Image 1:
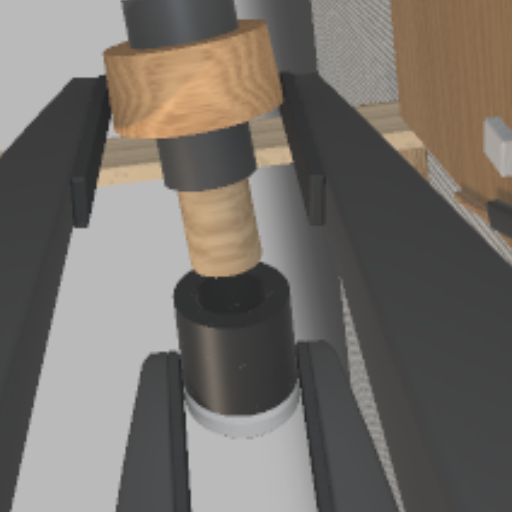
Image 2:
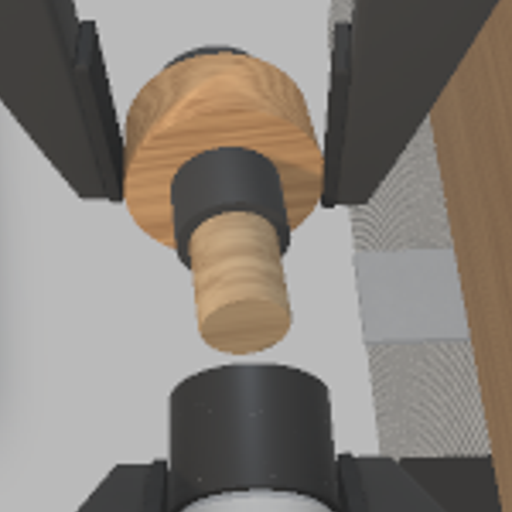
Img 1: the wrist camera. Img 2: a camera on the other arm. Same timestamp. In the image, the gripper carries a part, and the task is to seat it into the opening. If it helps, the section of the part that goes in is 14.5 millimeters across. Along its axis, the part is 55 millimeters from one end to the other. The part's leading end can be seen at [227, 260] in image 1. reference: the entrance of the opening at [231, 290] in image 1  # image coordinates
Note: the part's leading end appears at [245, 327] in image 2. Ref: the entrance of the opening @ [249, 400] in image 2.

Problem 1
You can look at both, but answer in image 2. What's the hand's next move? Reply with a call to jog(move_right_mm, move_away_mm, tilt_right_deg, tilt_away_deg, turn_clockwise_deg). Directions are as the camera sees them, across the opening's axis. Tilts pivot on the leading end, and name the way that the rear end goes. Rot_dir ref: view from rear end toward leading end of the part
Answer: jog(0.1, 5.2, 5, -7, 0)
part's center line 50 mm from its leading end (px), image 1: [180, 15]
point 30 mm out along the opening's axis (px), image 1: [216, 154]
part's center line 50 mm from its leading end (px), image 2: [214, 112]
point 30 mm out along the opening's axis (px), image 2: [242, 239]
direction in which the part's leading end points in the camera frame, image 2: [0.09, 0.78, -0.62]
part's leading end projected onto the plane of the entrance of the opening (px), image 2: [248, 385]
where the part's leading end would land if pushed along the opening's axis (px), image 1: [232, 306]
